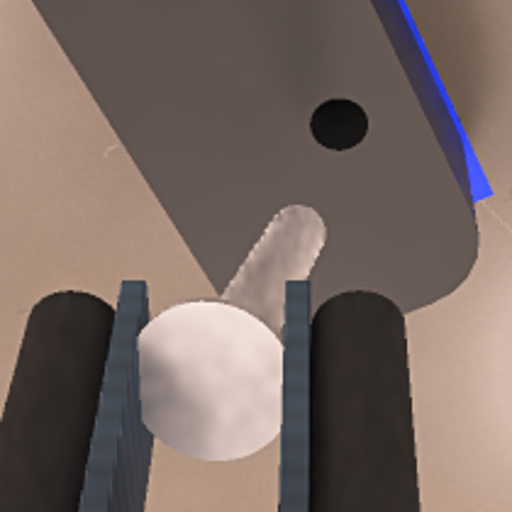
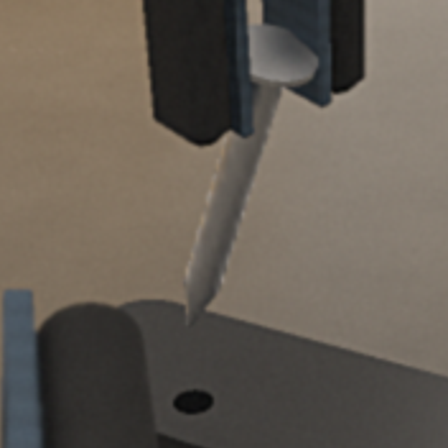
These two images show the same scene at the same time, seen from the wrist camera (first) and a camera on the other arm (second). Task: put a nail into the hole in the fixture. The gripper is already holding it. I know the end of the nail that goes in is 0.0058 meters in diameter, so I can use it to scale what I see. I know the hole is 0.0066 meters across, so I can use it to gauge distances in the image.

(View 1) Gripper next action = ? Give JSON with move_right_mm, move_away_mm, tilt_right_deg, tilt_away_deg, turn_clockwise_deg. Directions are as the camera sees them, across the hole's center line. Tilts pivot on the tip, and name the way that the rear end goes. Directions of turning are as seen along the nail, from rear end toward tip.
{"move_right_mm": 3.3, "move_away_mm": -4.7, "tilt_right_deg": 8, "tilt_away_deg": 17, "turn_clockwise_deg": 0}
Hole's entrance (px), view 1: [339, 124]
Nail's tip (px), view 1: [310, 211]
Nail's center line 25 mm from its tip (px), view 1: [270, 278]
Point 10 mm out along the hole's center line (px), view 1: [340, 169]
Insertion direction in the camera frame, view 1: [0.00, -0.62, 0.78]
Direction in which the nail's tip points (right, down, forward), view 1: [0.14, -0.36, 0.92]
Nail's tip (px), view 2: [190, 324]
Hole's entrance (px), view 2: [193, 402]
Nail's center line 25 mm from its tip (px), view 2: [226, 203]
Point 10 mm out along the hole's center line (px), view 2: [189, 350]
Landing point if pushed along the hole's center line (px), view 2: [194, 380]
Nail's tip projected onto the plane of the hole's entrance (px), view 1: [310, 161]
